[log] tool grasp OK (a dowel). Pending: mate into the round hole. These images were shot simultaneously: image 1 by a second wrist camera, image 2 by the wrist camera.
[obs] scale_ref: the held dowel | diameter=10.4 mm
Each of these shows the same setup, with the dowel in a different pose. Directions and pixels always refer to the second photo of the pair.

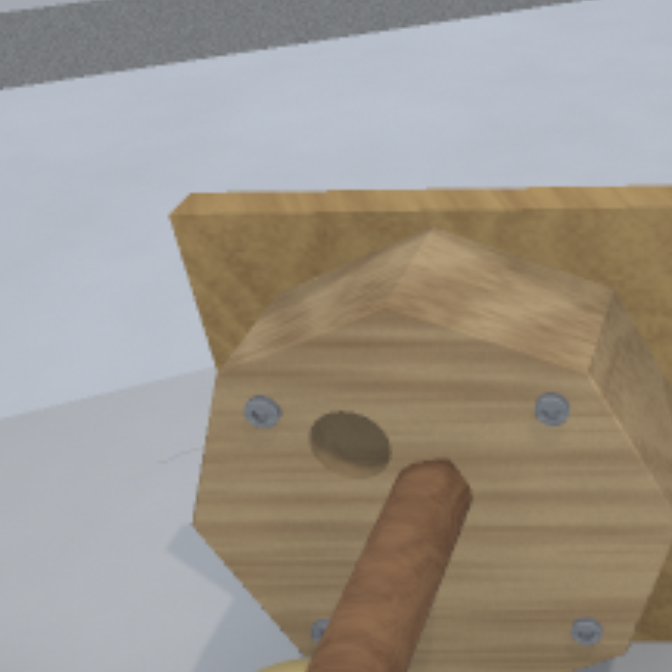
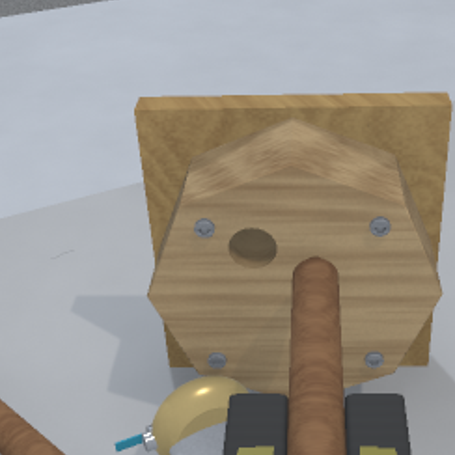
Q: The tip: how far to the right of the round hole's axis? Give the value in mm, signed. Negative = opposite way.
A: 14.8
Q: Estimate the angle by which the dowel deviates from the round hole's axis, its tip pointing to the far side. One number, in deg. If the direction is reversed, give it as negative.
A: -1
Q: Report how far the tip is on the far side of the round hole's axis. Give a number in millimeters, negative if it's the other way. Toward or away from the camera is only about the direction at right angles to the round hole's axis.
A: -0.7

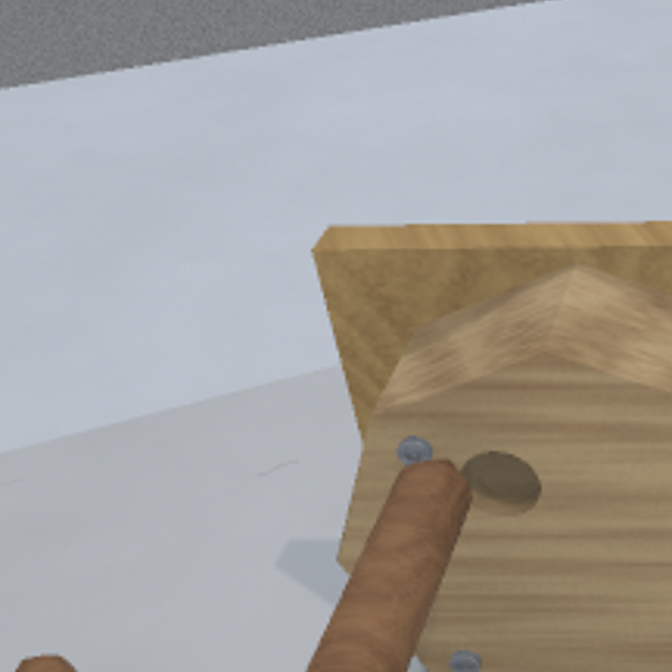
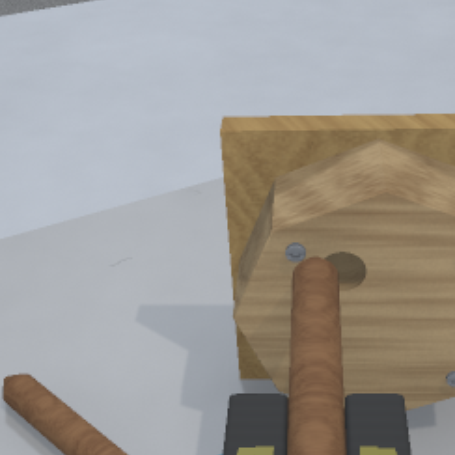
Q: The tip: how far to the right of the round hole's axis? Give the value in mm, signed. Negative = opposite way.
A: -6.2
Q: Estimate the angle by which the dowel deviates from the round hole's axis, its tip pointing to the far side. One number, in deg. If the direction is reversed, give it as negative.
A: 0
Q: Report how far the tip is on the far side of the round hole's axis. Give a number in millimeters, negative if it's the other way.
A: -5.5

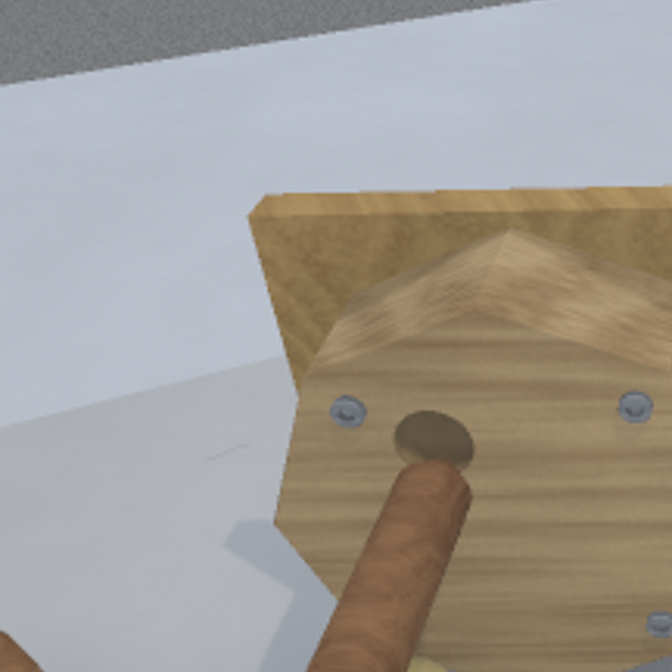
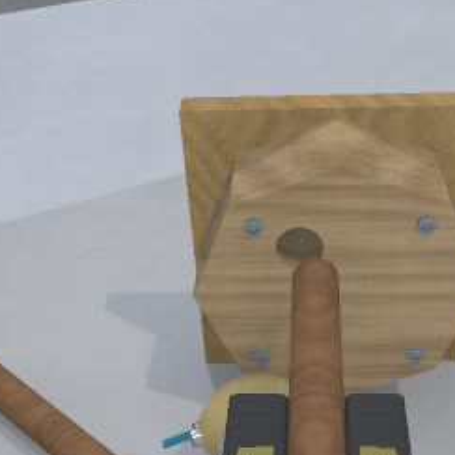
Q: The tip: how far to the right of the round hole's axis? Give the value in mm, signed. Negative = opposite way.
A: 3.6
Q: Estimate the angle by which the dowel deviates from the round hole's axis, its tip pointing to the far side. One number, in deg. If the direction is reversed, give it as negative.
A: -1
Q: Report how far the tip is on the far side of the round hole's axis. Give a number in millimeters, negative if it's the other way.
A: -1.4
